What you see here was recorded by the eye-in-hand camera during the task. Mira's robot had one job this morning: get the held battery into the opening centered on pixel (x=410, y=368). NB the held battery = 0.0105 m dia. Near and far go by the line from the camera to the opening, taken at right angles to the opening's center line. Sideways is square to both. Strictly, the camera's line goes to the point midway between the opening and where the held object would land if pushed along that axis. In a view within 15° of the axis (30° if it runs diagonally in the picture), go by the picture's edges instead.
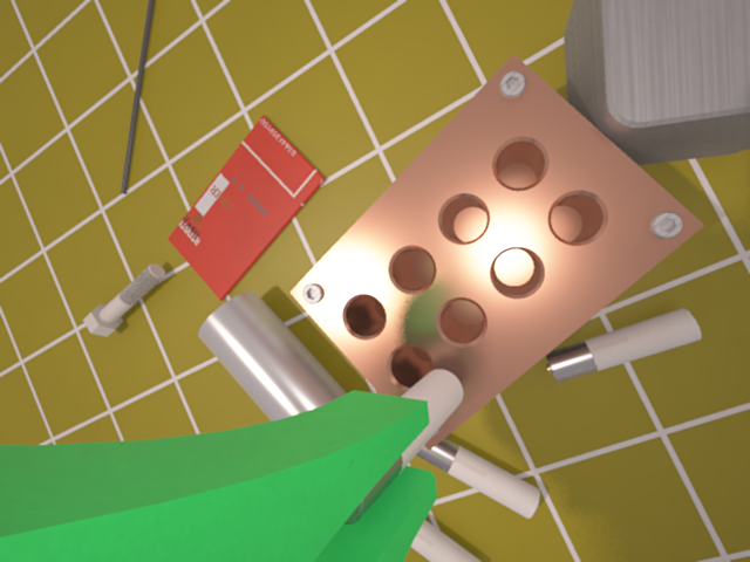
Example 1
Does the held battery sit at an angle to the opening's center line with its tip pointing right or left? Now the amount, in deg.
Right, 10°

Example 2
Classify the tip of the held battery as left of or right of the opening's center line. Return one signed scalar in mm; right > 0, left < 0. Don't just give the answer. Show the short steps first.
Tip at (443, 388), opening at (410, 368)
Gap along the axis ≈ 7.6 mm
Pushed straight in, it lands at (447, 379)
Its miss has a component of 37.9 px right
Scale that way ≈ 3.78 px/mm
Offset = 37.9 / 3.78 = 10.0 mm
Answer: 10.0

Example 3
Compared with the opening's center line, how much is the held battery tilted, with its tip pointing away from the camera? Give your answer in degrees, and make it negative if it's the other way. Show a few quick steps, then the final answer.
If it were straight, the held battery would be seen about 20° from end-on
It's seen about 34° from end-on
Its tail end leans 34 - 20 = 14° farther from the camera, so its tip points closer to the camera
Answer: -14
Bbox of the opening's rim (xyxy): [390, 347, 431, 389]
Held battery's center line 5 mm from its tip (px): (435, 396)
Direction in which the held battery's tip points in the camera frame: [0.52, -0.16, 0.84]
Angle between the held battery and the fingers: 0°
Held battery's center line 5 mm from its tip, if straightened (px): (440, 395)
